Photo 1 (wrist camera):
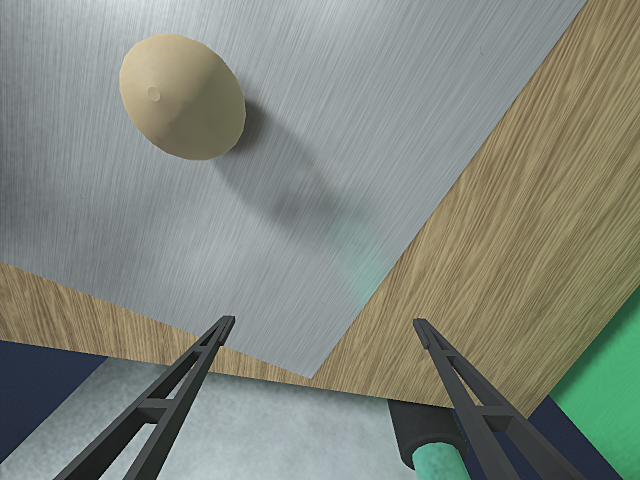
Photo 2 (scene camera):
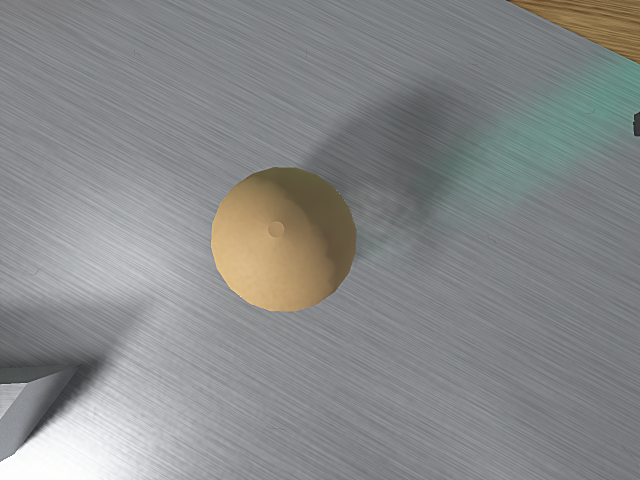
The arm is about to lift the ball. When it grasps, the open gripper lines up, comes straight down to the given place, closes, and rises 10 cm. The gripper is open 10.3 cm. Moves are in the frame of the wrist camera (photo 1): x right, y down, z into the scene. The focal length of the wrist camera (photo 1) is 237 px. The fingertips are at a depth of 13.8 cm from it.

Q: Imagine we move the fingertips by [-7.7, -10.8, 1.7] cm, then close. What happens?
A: A finger catches its edge, and pushes it aside.
